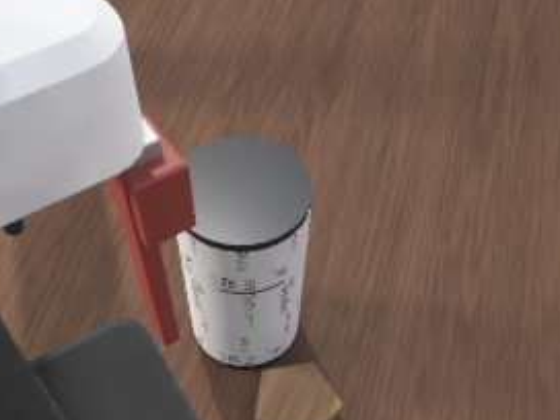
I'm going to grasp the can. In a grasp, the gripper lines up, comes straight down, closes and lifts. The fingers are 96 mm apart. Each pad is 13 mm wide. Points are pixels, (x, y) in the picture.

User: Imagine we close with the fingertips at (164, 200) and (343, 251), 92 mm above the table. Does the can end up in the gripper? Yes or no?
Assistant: Yes
